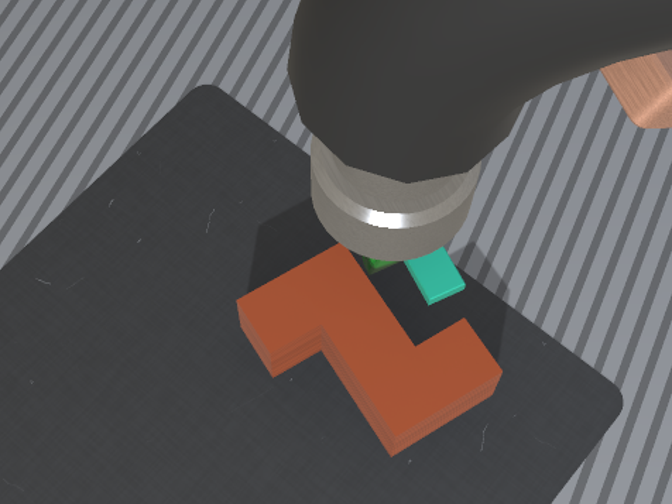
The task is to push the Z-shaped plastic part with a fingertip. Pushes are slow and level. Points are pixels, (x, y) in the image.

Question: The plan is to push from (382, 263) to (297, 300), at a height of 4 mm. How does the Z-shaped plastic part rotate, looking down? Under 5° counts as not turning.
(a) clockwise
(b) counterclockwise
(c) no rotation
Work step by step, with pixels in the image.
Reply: In the image, it goes mostly left.
The center of mass is at (366, 348). Projected to the push's height, it's at (365, 357).
The push's line passes above the center of mass.
Pushing left, above the center of mass, turns it counterclockwise.
Answer: b
